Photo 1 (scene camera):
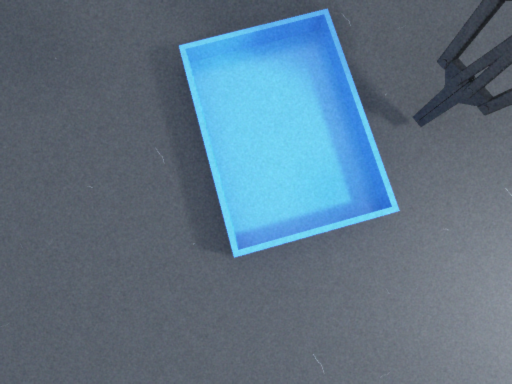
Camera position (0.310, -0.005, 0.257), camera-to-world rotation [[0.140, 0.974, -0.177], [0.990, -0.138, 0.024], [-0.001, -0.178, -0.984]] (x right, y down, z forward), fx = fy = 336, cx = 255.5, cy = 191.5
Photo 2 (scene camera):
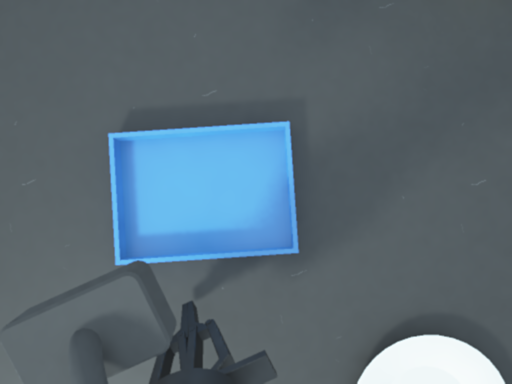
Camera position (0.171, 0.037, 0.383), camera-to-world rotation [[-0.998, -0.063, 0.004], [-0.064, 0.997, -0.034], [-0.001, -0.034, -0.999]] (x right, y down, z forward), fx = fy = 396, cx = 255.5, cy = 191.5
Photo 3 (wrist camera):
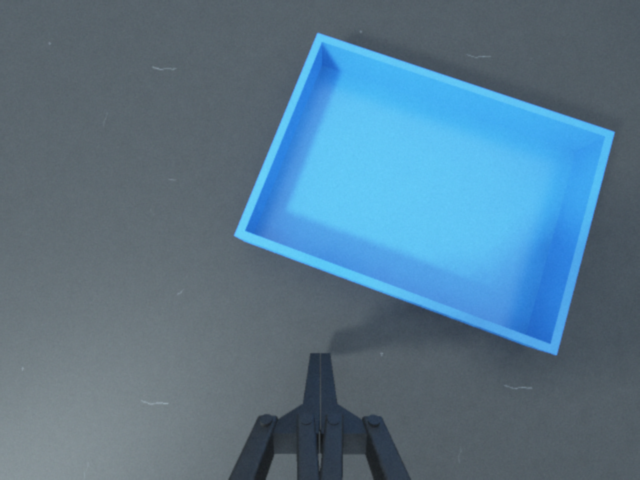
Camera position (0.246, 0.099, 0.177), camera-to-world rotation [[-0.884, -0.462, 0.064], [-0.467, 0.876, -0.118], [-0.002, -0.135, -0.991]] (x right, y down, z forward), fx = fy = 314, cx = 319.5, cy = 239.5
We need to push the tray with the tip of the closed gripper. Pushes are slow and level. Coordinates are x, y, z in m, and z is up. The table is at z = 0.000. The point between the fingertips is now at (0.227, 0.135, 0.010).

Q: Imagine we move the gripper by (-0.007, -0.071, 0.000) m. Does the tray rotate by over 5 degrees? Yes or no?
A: No
